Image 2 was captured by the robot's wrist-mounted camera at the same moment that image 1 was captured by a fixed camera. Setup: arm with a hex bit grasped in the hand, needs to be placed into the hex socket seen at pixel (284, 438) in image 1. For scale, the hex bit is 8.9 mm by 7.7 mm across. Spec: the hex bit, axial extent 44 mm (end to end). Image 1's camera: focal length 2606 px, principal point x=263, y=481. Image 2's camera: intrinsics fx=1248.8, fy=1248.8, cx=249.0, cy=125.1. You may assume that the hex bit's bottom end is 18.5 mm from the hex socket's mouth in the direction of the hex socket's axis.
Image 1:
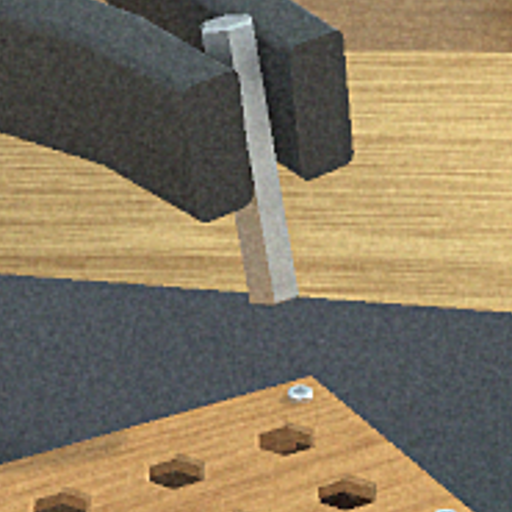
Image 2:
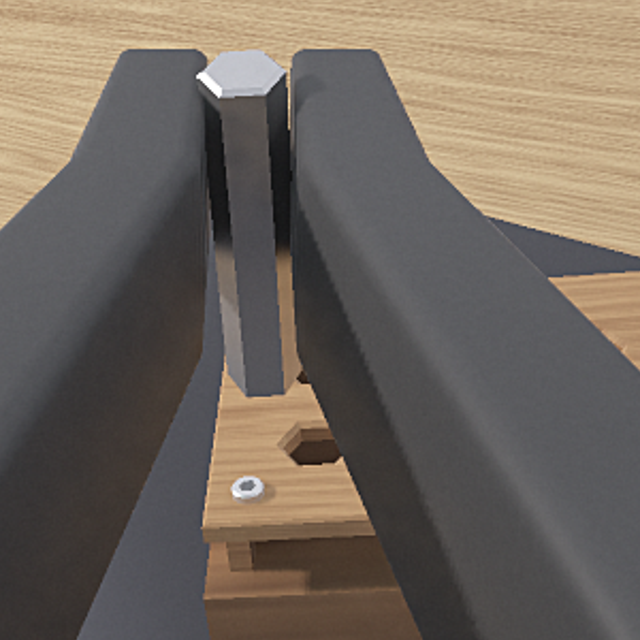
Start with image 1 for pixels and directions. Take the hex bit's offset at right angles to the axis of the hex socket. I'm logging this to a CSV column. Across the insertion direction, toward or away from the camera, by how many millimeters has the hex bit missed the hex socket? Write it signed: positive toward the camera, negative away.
-11
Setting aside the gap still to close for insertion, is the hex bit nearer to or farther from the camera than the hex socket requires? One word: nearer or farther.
farther
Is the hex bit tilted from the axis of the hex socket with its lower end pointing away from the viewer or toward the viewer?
Toward
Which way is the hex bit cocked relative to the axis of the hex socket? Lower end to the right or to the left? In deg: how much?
Right, 10 degrees
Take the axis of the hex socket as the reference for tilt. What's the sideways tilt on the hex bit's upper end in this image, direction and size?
Left, 10°
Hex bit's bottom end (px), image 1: x=274, y=297
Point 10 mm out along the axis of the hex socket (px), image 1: x=285, y=382
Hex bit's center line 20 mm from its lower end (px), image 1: x=252, y=174
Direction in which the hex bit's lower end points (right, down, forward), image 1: [0.17, 0.91, 0.38]
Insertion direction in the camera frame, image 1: [-0.01, 0.85, 0.53]
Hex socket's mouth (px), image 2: x=316, y=442
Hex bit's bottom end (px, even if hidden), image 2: x=265, y=374
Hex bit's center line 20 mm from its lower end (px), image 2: x=255, y=250
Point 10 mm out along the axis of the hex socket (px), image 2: x=309, y=379
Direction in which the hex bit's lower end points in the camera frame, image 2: [0.06, 0.80, 0.59]
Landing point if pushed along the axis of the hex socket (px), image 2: x=281, y=498
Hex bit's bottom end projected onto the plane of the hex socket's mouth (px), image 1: x=273, y=400
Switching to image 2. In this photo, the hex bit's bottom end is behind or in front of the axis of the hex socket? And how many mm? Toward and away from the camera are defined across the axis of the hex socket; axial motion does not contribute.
In front, 10 mm
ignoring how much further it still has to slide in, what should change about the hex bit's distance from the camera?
make it farther
